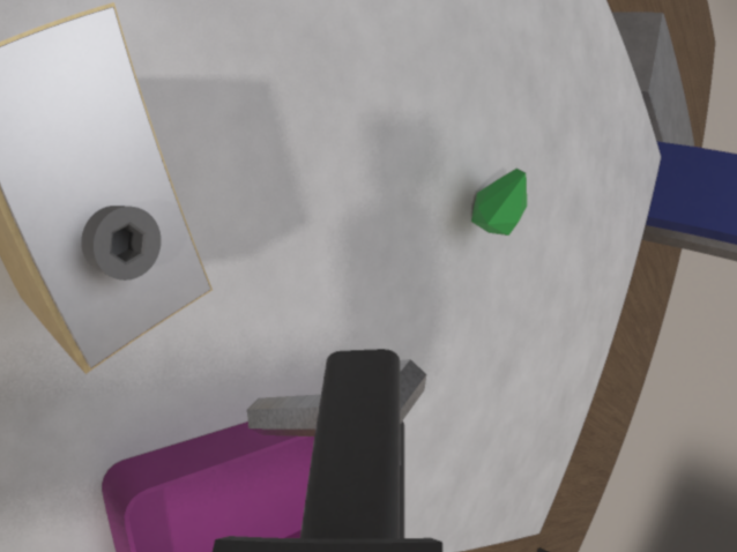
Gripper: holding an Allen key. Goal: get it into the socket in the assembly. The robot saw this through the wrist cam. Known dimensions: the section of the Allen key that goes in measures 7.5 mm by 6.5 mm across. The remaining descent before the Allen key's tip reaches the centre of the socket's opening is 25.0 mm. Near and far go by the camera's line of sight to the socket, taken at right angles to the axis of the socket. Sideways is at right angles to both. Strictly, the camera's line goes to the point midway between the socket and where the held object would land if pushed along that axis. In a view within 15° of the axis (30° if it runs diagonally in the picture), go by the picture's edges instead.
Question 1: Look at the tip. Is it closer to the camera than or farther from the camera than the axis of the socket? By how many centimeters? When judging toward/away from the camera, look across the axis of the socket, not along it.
3.1 cm farther
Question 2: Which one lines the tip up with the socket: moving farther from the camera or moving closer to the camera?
closer
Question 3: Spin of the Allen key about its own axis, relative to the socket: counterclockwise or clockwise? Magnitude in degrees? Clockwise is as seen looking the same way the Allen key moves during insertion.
1° clockwise
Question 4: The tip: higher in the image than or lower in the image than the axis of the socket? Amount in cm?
1.9 cm lower
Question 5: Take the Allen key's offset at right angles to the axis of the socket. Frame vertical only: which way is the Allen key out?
Toward the bottom
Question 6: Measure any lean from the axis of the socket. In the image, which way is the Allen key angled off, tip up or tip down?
Tip down
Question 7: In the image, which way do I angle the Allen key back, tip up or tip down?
Tip up
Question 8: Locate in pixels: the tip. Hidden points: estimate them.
(259, 416)
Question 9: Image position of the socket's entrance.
(128, 243)
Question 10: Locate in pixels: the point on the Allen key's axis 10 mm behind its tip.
(292, 416)
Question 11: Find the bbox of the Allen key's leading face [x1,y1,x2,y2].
[247, 401, 270, 431]
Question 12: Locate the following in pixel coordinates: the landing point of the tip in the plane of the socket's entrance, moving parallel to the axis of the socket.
(199, 378)
